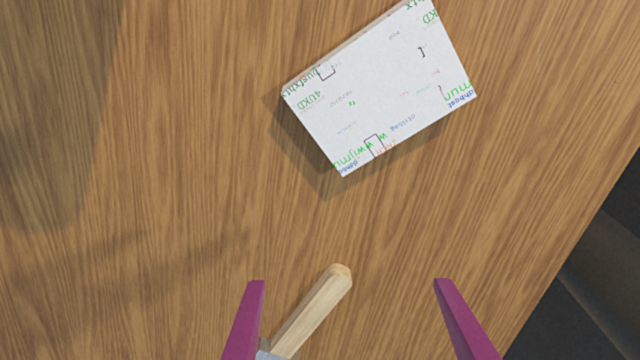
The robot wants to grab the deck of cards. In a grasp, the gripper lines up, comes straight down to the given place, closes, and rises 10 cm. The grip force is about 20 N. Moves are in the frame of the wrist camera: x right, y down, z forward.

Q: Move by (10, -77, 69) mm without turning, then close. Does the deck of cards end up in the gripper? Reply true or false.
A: false

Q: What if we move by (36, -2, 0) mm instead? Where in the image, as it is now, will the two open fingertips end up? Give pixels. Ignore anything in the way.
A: (366, 279) and (534, 277)
